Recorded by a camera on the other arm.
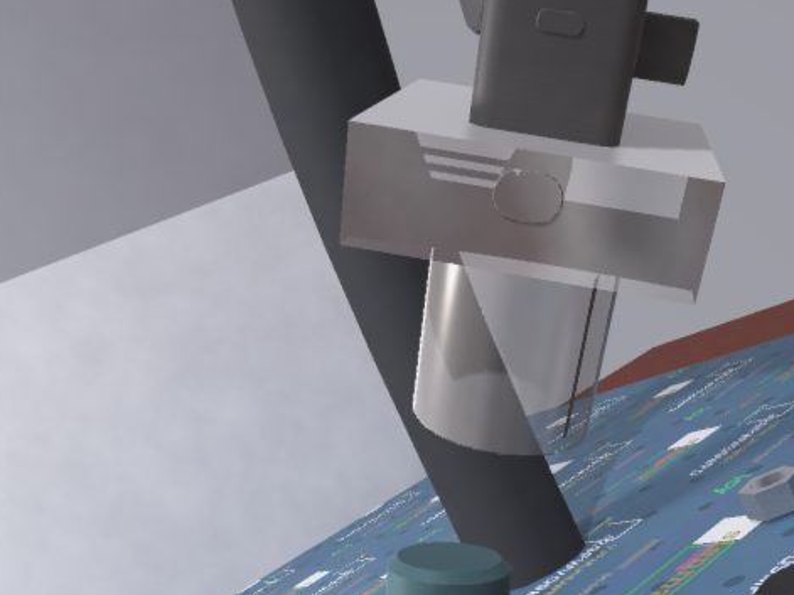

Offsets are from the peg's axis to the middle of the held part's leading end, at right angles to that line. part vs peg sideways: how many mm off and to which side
5 mm, right
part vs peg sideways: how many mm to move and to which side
5 mm, left
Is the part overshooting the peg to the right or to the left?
right
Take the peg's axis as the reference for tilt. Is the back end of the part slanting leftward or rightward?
It slants rightward.
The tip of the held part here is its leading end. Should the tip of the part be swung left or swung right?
It should be swung right.
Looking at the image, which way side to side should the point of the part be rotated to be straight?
Right
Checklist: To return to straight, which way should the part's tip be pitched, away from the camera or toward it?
The tip should be pitched 14.1° toward the camera.
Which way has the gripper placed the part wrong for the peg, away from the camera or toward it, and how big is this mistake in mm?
Away from the camera, 2 mm.
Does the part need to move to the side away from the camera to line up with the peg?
No
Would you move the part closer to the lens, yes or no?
Yes
